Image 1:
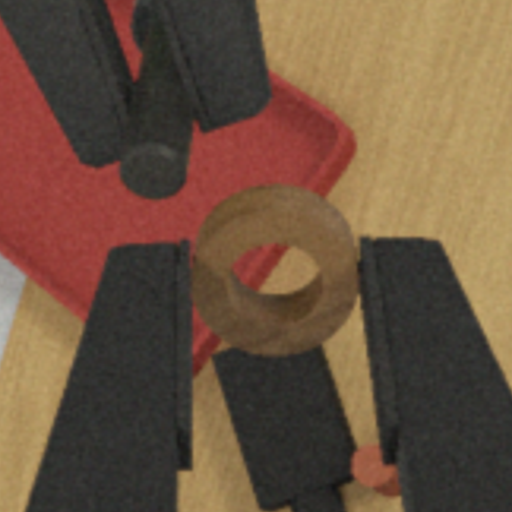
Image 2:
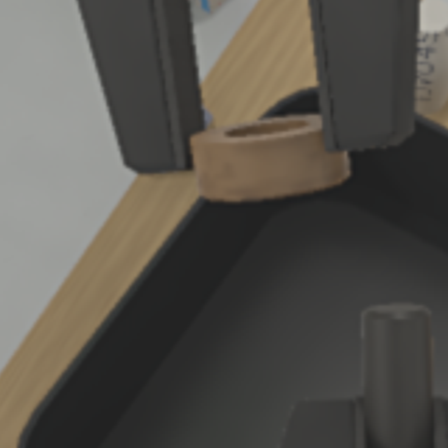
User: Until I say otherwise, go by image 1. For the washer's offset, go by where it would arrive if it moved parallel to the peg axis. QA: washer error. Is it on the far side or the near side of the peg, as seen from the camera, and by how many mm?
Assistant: Near side, 1.5 mm
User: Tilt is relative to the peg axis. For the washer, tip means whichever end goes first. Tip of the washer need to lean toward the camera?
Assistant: Yes
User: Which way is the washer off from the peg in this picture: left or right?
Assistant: right
